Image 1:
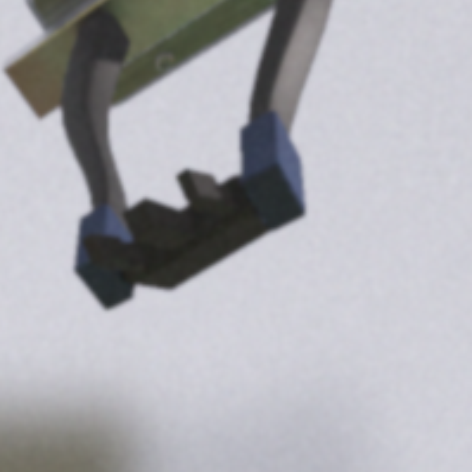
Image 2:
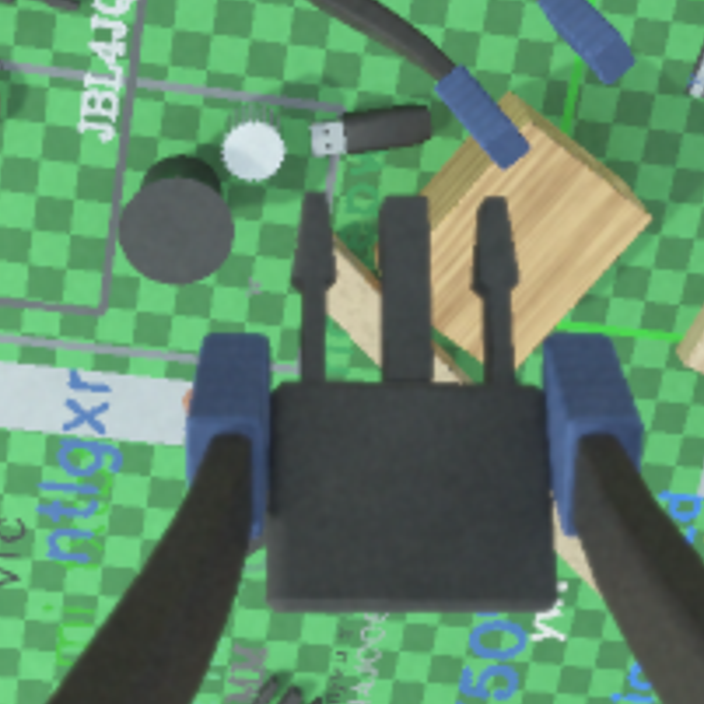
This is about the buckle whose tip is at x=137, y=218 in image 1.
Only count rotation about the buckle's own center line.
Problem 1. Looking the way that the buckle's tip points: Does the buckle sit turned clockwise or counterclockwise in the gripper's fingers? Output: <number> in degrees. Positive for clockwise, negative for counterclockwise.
+6
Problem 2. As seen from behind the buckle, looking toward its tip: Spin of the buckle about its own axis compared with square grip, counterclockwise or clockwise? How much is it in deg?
clockwise, 6°
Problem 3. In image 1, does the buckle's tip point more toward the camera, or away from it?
toward
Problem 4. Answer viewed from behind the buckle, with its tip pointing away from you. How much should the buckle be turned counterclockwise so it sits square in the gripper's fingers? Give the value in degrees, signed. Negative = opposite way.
+6
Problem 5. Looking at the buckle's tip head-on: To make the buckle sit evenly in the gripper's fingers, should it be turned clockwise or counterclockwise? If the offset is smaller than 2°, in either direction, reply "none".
clockwise
